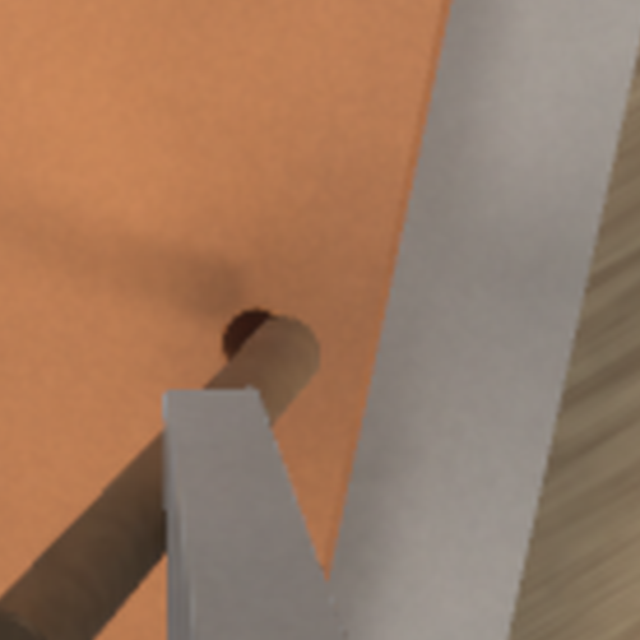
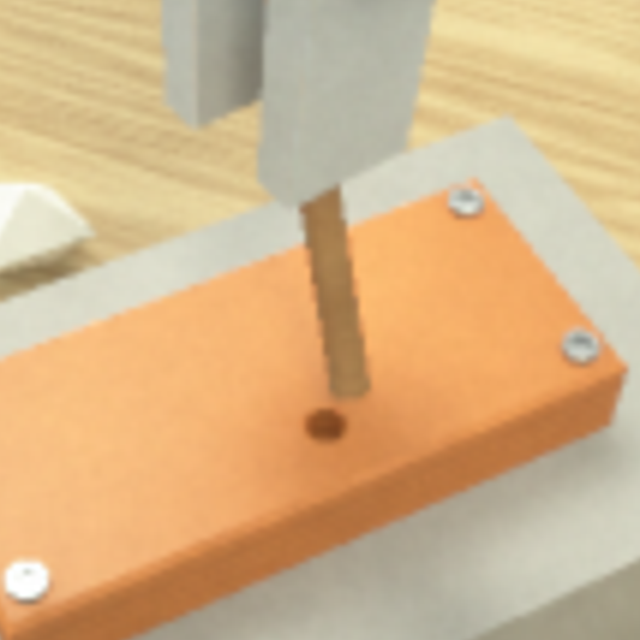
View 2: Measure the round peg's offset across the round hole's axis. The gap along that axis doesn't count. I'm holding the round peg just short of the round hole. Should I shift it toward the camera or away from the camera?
I should shift it toward the camera.
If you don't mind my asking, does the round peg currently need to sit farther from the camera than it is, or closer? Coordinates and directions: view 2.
closer
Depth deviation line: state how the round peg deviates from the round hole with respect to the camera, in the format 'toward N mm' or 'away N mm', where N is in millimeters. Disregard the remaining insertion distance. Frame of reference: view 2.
away 0.6 mm
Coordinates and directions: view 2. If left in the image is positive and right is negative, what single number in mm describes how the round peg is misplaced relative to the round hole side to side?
-3.4 mm
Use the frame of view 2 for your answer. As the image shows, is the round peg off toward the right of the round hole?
Yes
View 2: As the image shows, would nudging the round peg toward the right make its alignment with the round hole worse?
Yes
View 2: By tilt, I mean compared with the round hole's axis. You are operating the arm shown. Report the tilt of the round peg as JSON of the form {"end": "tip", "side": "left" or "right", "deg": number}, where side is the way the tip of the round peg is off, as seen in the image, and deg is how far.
{"end": "tip", "side": "right", "deg": 11}
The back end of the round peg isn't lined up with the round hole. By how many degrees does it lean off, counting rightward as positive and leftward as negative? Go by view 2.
-11°
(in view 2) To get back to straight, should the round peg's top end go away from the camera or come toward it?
Toward
